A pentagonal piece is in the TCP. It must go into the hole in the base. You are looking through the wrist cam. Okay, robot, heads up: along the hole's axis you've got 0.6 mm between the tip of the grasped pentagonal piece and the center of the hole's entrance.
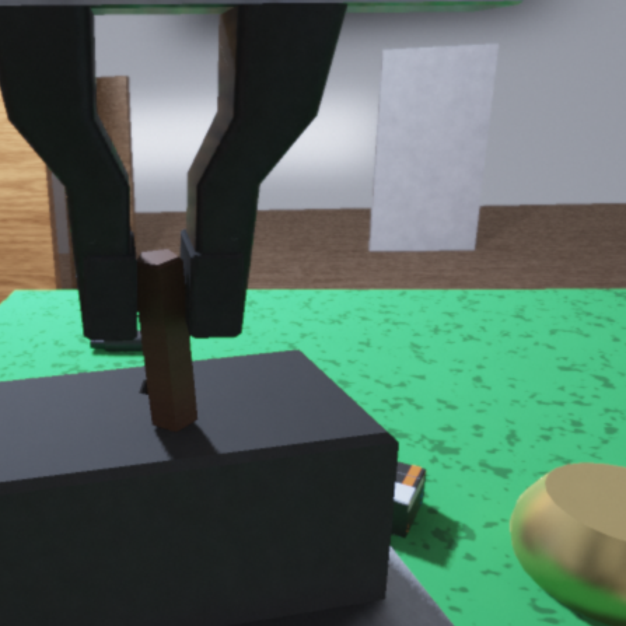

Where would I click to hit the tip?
[174, 420]

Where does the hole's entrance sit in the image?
[161, 387]

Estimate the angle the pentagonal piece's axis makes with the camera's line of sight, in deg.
55

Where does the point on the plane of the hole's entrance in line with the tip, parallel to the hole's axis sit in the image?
[174, 423]

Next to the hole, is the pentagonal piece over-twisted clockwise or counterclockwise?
clockwise

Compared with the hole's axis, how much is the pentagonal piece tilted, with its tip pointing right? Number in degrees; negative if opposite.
+4

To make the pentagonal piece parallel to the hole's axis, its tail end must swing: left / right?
right

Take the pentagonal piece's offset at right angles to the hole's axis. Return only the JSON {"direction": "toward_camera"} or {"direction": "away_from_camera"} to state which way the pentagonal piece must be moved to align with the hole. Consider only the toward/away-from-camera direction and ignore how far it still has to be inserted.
{"direction": "away_from_camera"}

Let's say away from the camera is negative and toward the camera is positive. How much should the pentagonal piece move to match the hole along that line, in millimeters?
-17.4 mm

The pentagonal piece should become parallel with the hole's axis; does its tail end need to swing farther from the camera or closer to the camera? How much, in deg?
6° farther

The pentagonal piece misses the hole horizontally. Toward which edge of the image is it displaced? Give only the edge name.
right

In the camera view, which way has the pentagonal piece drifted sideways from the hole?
To the right
